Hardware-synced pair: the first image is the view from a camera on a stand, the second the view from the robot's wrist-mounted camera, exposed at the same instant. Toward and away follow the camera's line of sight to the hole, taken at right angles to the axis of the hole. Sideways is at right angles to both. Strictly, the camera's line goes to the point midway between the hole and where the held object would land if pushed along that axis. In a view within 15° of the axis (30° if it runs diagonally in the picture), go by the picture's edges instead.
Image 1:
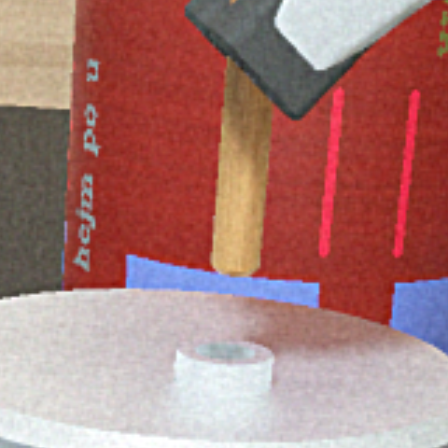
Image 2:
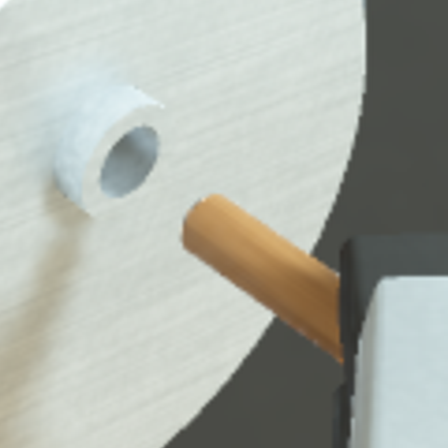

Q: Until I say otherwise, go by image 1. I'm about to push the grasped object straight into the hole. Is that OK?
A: Yes. It's lined up and straight, so slide it straight in.
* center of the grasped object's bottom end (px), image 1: (234, 273)
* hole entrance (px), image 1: (224, 351)
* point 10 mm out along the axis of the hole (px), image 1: (234, 235)
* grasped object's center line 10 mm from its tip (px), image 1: (244, 154)
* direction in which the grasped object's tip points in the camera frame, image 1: [-0.06, 0.89, 0.45]
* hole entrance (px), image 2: (129, 162)
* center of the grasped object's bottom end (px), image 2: (197, 217)
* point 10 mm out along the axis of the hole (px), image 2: (237, 238)
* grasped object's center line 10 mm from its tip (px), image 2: (310, 297)
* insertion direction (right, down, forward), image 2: [-0.71, -0.36, 0.61]
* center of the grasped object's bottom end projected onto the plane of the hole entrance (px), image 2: (125, 166)
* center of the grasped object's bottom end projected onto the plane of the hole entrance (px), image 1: (228, 351)
